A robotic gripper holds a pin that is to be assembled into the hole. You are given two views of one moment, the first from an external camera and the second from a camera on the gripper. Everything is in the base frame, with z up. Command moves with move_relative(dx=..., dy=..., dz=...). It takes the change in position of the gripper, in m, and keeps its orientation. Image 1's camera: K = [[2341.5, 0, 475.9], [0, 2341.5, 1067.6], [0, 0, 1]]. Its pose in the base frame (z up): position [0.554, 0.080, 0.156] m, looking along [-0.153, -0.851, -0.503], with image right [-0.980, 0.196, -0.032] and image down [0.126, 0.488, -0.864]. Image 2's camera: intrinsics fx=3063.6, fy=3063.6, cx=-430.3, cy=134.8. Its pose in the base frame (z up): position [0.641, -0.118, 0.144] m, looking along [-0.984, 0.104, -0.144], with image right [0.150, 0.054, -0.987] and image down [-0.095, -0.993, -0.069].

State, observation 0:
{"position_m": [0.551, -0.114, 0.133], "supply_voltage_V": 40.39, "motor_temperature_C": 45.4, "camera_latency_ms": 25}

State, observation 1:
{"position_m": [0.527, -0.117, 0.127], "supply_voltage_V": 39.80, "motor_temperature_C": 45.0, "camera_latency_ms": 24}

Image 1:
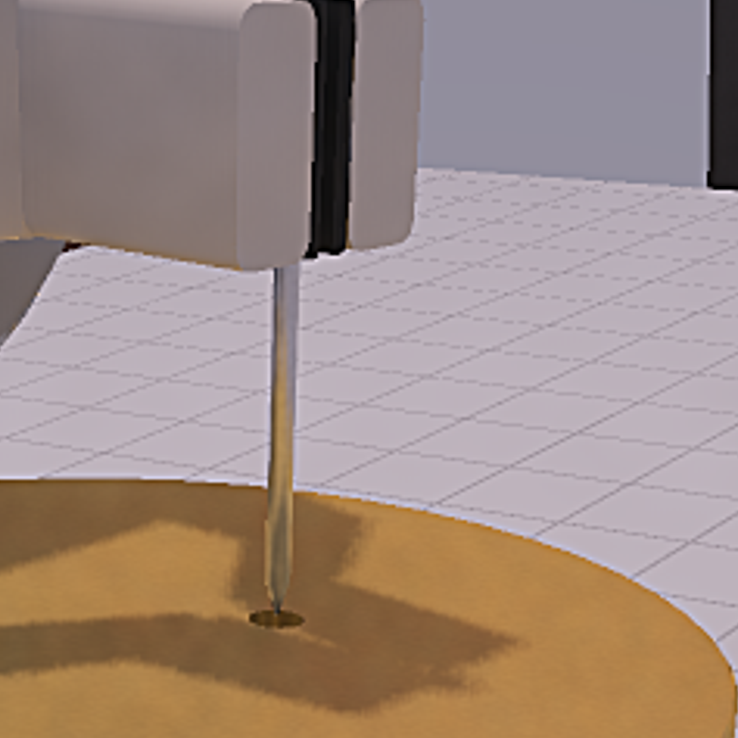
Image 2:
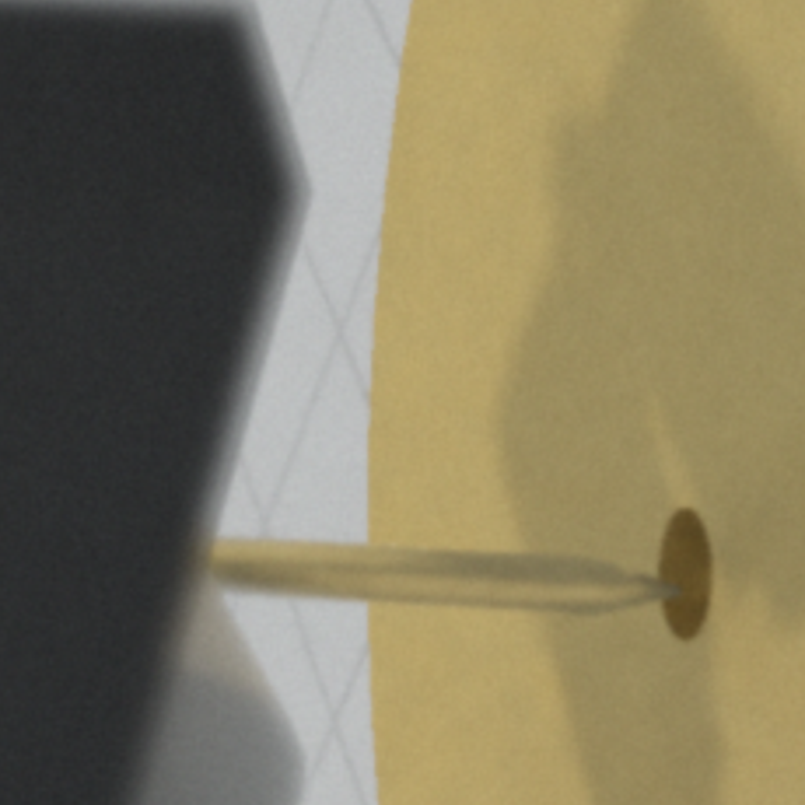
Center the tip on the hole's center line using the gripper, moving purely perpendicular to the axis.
move_relative(dx=0.000, dy=0.001, dz=0.000)
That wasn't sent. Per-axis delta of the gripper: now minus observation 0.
[-0.024, -0.003, -0.006]
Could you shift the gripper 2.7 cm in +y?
move_relative(dx=0.000, dy=0.027, dz=0.000)
